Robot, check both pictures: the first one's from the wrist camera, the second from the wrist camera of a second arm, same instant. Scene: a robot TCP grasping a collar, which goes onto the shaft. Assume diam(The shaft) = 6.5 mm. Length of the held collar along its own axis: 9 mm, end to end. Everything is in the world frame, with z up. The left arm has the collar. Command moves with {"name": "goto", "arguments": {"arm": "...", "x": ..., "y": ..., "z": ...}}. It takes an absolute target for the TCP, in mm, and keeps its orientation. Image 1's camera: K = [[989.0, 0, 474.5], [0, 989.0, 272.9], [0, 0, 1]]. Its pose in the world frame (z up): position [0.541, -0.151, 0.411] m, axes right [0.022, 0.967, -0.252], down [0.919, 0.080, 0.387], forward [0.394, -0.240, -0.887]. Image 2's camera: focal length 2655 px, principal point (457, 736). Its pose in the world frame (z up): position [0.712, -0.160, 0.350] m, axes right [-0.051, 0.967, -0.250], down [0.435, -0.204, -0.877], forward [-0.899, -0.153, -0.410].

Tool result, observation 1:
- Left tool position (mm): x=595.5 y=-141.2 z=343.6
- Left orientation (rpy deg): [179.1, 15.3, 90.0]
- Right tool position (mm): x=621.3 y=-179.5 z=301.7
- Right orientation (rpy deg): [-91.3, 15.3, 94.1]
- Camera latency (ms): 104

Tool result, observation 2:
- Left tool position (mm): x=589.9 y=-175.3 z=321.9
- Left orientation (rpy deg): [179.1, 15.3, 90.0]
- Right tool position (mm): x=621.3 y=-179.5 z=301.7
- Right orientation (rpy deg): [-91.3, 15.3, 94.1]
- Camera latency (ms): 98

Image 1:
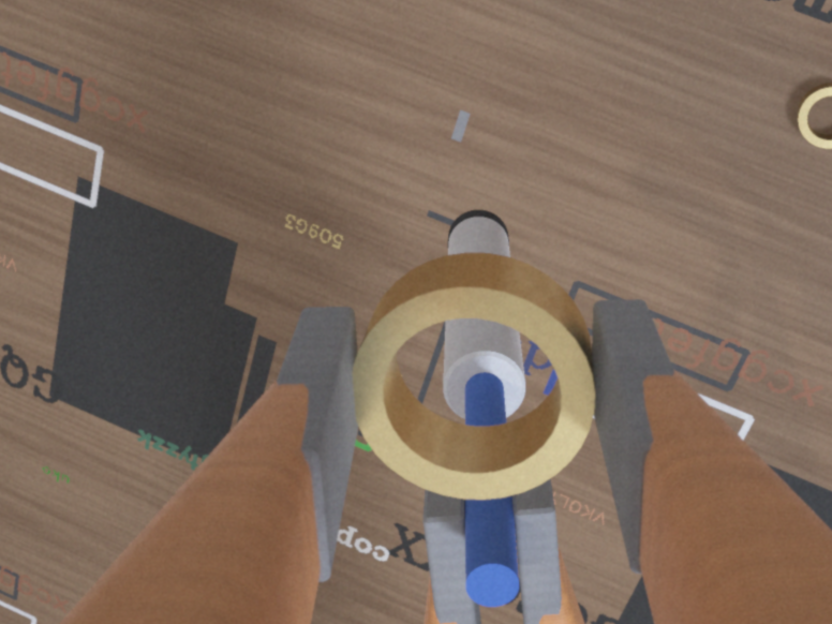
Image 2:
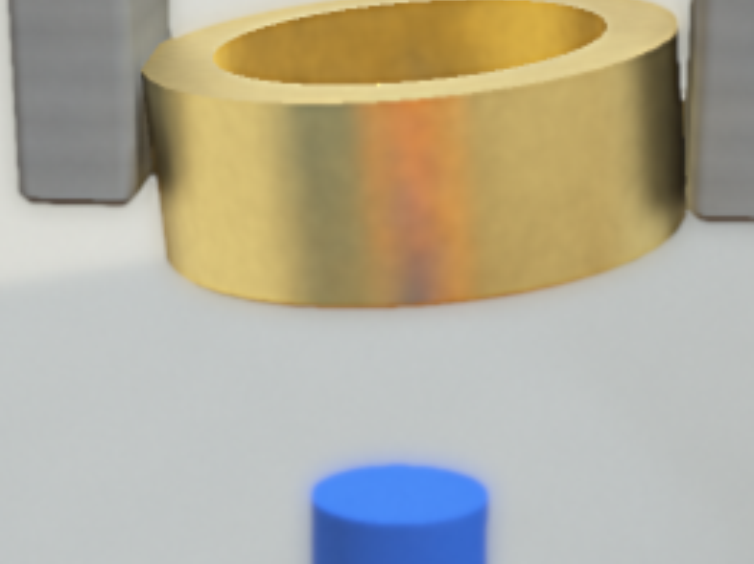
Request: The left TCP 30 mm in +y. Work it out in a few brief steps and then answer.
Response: Now at x=589.9 y=-175.3 z=321.9
Move by x=0.0 y=30.0 z=0.0
x: 589.9 + 0.0 = 589.9
y: -175.3 + 30.0 = -145.3
z: 321.9 + 0.0 = 321.9
=> {"name": "goto", "arguments": {"arm": "left", "x": 589.9, "y": -145.3, "z": 321.9}}

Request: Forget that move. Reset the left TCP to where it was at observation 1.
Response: {"name": "goto", "arguments": {"arm": "left", "x": 595.5, "y": -141.2, "z": 343.6}}

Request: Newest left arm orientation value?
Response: [179.1, 15.3, 90.0]

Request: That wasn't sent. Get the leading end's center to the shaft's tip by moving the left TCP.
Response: {"name": "goto", "arguments": {"arm": "left", "x": 621.9, "y": -174.5, "z": 320.8}}
